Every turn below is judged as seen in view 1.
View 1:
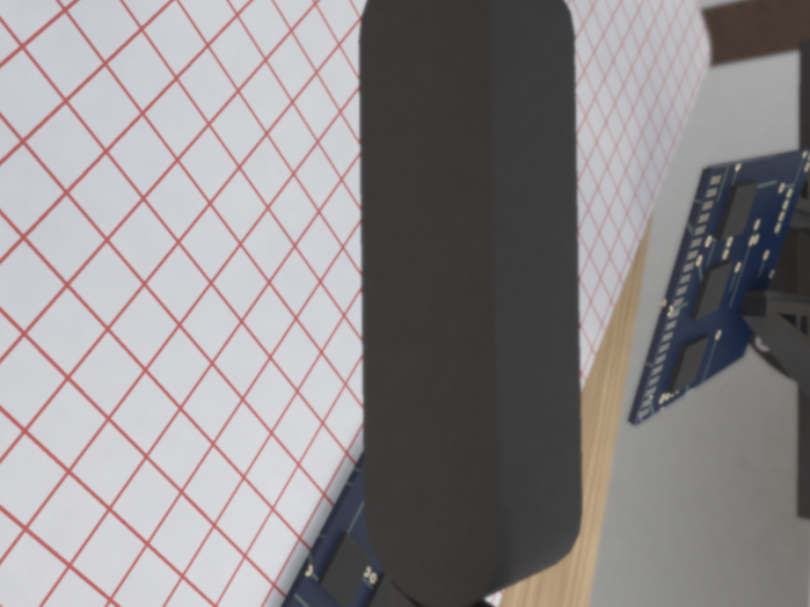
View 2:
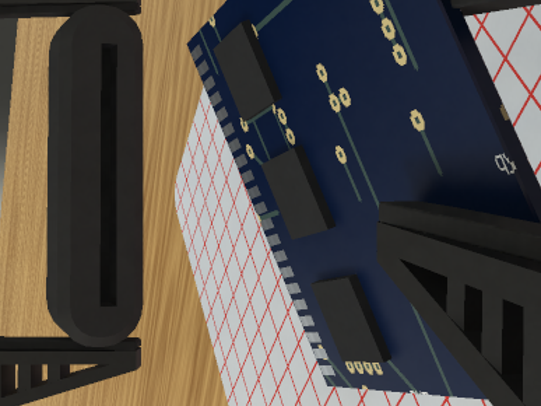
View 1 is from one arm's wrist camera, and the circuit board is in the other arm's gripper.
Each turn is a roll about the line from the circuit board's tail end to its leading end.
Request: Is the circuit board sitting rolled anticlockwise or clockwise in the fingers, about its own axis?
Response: Clockwise
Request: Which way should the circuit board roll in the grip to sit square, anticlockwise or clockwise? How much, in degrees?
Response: Anticlockwise, 20.2°
